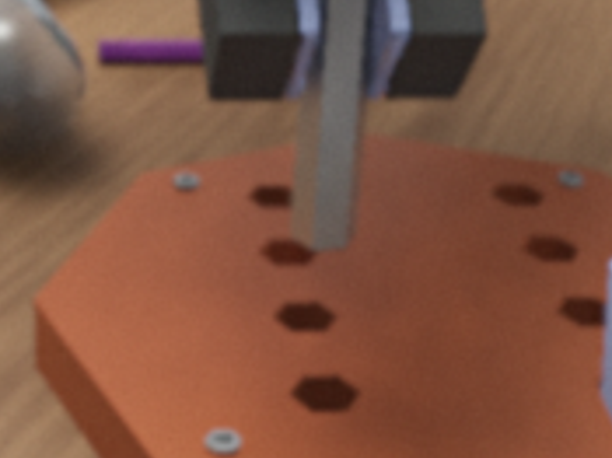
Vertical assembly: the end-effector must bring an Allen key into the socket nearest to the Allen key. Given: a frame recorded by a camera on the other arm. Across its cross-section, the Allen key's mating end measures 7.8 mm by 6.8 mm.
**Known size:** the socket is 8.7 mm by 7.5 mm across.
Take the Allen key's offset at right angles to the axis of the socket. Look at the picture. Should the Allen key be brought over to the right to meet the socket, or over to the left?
right

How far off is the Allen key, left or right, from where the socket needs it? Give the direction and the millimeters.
1.6 mm left

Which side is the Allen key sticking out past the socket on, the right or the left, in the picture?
left

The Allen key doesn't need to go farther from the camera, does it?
No, it doesn't.

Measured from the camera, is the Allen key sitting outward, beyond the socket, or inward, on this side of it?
Outward
